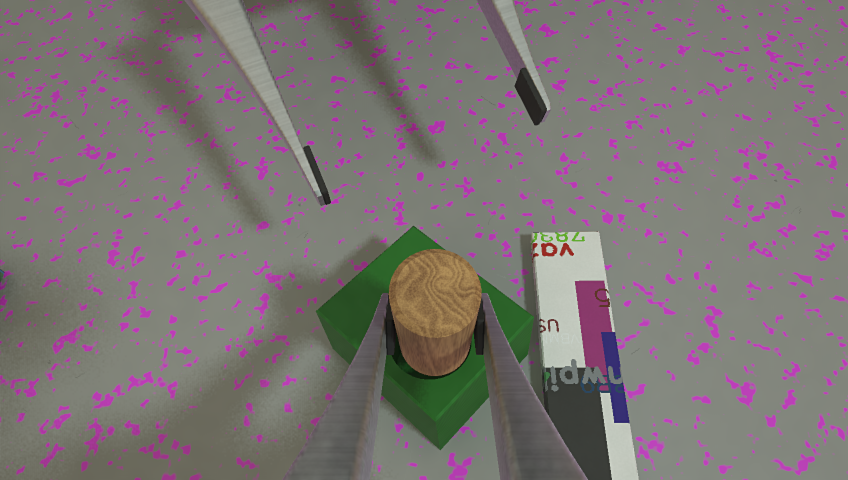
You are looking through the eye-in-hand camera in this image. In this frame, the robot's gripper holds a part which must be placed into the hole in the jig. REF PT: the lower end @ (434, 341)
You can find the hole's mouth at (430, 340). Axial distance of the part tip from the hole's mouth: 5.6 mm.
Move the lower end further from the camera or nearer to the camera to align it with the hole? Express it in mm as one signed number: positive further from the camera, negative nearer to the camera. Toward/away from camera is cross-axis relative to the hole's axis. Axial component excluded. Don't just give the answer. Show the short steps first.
Lower end at (434, 341), hole at (430, 340)
Gap along the axis ≈ 5.6 mm
Pushed straight in, it lands at (435, 348)
Its miss has a component of 8.8 px nearer to the camera
Scale that way ≈ 2.56 px/mm
Offset = 8.8 / 2.56 = 3.4 mm
Answer: 3.4
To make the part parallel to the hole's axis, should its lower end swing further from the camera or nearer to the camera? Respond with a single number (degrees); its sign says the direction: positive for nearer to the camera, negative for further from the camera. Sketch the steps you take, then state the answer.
If it were straight, the part would be seen about 25° from end-on
It's seen about 13° from end-on
Its top leans 25 - 13 = 12° nearer to the camera, so its lower end points further from the camera
Answer: 12
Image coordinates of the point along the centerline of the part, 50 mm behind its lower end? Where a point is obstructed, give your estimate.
(435, 300)
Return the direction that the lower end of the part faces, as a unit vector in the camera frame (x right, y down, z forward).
[0.00, 0.38, 0.93]
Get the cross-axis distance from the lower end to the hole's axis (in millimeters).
3.8 mm
